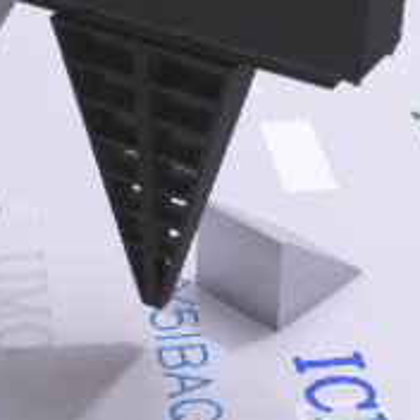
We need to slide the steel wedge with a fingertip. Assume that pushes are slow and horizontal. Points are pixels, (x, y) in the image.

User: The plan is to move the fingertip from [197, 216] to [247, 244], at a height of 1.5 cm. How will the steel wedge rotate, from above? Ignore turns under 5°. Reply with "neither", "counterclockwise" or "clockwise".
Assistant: neither

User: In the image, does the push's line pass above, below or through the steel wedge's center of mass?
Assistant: Through it

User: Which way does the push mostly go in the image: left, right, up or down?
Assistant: right
